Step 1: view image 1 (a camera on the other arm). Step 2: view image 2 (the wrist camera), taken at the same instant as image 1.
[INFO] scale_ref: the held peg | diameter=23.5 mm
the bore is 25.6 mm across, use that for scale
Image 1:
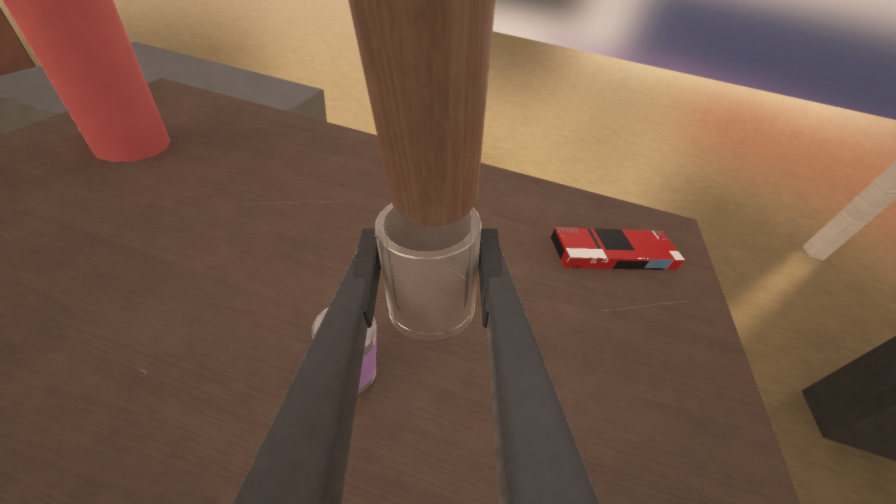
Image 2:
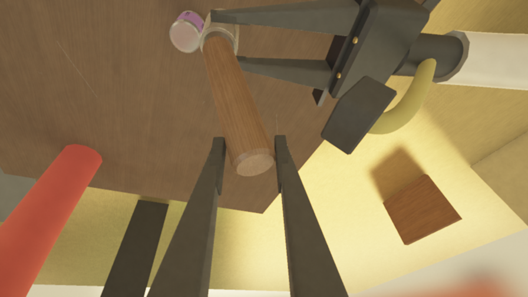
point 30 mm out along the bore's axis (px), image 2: (214, 67)
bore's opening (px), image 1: (428, 221)
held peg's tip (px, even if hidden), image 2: (217, 50)
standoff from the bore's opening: 9 mm
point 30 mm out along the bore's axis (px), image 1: (423, 119)
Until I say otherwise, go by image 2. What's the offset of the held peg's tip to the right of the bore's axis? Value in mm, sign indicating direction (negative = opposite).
-1
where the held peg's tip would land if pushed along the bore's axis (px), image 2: (218, 44)
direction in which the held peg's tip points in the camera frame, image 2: [-0.29, -0.78, 0.55]
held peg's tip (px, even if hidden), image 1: (434, 196)
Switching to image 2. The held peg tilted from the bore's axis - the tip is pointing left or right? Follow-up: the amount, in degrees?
left, 15°
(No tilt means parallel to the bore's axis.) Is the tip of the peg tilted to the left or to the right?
The tip is tilted to the left.
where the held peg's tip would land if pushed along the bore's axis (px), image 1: (435, 221)
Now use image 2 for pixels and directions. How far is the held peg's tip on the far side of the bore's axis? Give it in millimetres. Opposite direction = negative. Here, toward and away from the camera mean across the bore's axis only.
-2
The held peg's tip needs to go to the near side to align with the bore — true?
no
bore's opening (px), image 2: (218, 47)
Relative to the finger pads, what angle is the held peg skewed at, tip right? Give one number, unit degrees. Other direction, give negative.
-15
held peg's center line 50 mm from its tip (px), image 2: (230, 90)
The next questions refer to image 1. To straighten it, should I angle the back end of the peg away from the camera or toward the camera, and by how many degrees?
Away from the camera, 15 degrees
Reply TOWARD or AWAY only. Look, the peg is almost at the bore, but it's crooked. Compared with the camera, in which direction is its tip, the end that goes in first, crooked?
AWAY
